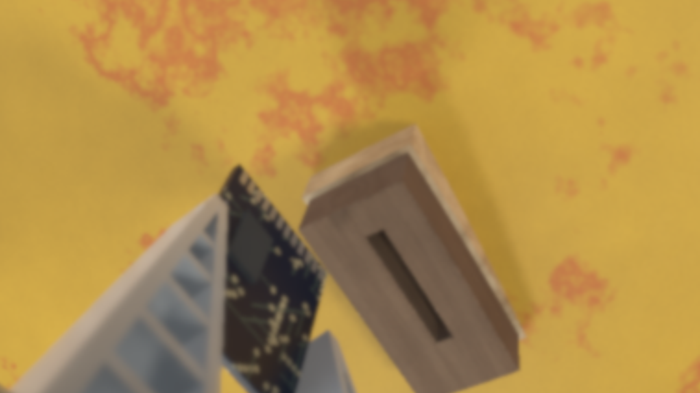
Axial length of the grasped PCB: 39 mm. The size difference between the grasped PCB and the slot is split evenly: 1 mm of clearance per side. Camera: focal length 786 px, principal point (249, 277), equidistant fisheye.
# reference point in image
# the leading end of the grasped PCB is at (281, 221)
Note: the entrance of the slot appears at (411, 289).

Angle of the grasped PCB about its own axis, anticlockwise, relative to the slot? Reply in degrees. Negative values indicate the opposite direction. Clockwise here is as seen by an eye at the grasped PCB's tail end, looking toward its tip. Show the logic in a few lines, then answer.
Across its tip, its midline runs from (236, 165) to (324, 274)
Matched to the slot, that would run from (239, 163) to (321, 275)
So it's rolled about 3° anticlockwise
Answer: 3

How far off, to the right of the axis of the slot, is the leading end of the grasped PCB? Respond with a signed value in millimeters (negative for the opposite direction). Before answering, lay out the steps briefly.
Tip at (281, 221), slot at (411, 289)
Gap along the axis ≈ 8.5 mm
Pushed straight in, it lands at (292, 197)
Its miss has a component of 140.0 px to the left
Scale that way ≈ 5.39 px/mm
Offset = 140.0 / 5.39 = 26.0 mm
Answer: -26.0

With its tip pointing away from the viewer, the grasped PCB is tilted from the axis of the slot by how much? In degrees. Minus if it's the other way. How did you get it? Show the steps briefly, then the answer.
Tip at (281, 221)
30 mm back along its center line: (241, 325)
If it were straight, that would be at (233, 328)
The difference has a component of 4.9 px toward the viewer
At about 5.24 px/mm, that's 4.9 / 5.24 = 0.9 mm
Its tail end leans asin(0.9 / 30) = 2° that way, so its tip points away from the viewer
Answer: 2

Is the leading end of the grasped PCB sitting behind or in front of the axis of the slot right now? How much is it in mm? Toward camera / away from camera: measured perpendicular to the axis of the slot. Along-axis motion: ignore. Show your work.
Tip at (281, 221), slot at (411, 289)
Gap along the axis ≈ 8.5 mm
Pushed straight in, it lands at (292, 197)
Its miss has a component of 55.5 px toward the viewer
Scale that way ≈ 4.49 px/mm
Offset = 55.5 / 4.49 = 12.4 mm
Answer: 12.4 mm in front

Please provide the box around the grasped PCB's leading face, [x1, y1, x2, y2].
[232, 162, 327, 276]

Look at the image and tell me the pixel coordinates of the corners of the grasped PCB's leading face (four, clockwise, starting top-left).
(232, 167), (239, 162), (327, 272), (320, 276)

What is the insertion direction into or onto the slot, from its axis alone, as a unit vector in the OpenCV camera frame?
[0.26, -0.57, 0.78]

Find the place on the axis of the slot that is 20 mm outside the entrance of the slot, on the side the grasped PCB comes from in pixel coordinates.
(399, 357)

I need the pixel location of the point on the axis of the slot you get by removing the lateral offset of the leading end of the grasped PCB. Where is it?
(406, 316)
